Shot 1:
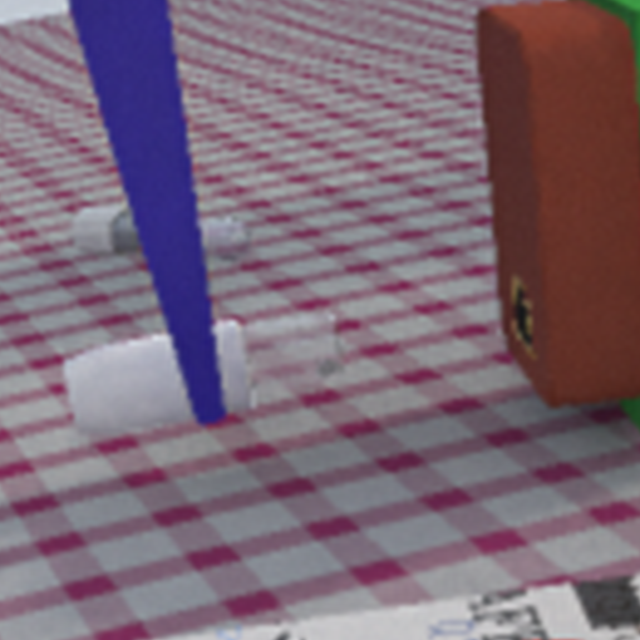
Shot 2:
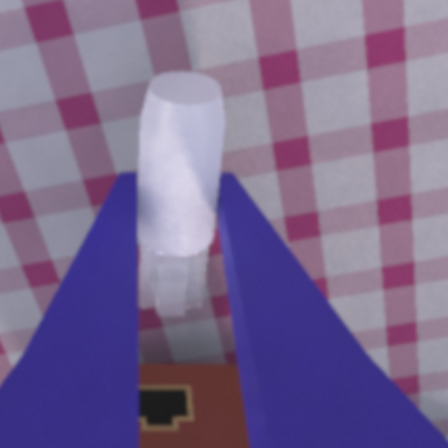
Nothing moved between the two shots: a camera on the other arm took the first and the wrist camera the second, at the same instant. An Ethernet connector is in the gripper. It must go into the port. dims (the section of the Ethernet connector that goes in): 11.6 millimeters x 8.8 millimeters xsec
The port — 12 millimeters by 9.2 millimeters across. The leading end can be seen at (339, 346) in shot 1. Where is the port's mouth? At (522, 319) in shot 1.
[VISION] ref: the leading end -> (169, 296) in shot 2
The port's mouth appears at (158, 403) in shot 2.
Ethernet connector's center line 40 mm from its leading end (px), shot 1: (95, 393)
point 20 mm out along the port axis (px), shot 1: (400, 334)
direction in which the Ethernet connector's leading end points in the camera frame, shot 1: [0.98, -0.19, -0.01]
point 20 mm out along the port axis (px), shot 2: (161, 336)
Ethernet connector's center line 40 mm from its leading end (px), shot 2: (183, 108)
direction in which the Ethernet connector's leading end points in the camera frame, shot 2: [-0.03, 0.86, 0.50]
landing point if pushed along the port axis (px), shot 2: (165, 399)
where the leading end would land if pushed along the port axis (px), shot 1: (521, 322)
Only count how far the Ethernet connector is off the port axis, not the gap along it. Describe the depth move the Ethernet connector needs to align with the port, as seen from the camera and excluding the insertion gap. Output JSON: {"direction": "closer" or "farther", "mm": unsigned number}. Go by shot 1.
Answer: {"direction": "closer", "mm": 1.6}
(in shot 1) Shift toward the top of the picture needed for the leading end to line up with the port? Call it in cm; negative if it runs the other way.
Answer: 0.05
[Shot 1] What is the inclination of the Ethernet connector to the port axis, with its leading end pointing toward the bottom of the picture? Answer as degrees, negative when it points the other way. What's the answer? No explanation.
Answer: -3
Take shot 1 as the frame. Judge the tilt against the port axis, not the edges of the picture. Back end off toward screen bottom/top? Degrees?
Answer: Toward screen bottom, 3°
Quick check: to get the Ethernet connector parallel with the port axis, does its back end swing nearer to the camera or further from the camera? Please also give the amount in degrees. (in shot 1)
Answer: nearer, 2°
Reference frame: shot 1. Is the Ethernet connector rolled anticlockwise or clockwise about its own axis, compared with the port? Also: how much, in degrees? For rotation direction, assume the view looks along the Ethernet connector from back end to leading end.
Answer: clockwise, 1°
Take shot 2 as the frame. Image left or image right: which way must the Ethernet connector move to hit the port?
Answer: Image left
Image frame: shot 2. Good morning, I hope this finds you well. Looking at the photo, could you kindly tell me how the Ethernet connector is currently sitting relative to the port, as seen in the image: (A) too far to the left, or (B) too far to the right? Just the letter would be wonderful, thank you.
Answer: B
